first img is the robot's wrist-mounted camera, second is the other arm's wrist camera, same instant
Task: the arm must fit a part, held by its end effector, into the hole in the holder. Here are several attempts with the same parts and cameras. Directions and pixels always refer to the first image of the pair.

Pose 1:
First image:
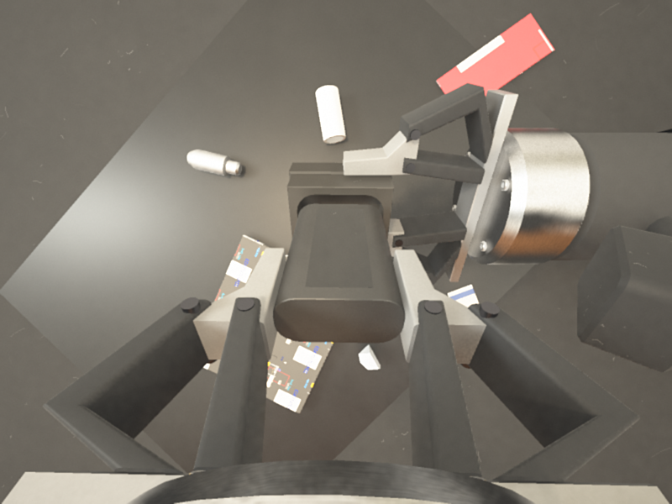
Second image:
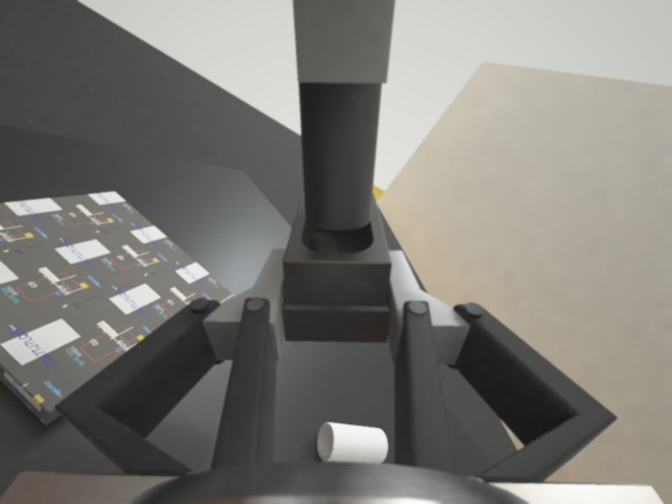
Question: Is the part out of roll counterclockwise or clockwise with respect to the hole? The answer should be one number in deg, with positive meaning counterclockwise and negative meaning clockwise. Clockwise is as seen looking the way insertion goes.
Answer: 0
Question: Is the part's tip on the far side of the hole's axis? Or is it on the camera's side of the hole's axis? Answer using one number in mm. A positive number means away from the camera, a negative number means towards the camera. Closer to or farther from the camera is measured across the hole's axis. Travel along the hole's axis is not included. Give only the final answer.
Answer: 0.0
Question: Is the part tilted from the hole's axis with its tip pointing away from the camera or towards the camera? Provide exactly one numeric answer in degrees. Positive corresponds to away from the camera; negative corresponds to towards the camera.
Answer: 0
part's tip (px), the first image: (340,222)
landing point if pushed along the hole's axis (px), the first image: (340,215)
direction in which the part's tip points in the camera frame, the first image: [0.02, -0.57, 0.82]

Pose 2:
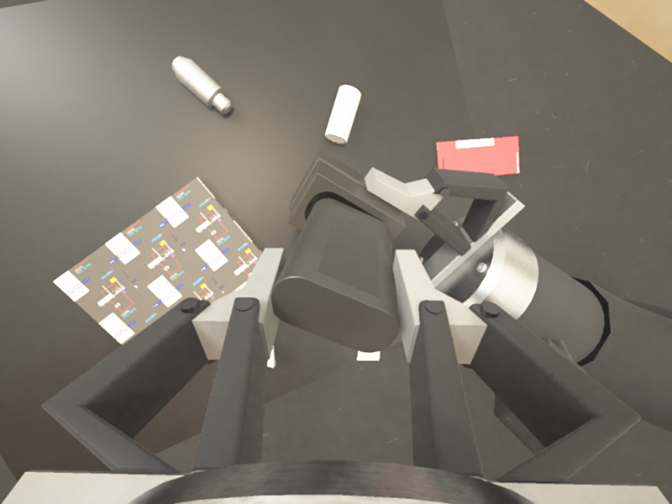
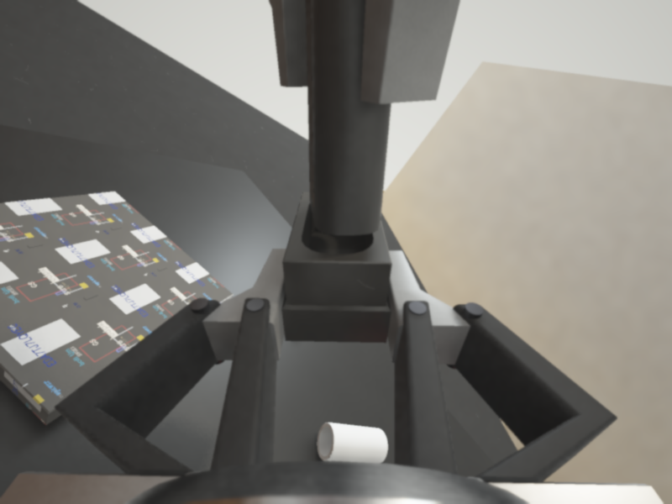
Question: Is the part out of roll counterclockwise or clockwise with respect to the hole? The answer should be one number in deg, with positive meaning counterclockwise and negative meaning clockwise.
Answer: +9
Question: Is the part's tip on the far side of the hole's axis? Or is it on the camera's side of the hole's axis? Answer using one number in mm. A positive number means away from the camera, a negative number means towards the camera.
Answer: -0.3
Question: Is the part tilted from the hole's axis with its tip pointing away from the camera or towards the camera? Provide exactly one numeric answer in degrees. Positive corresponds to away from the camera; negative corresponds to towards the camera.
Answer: +4
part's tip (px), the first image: (349,227)
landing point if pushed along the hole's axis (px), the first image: (349,224)
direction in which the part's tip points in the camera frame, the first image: [0.12, -0.51, 0.85]
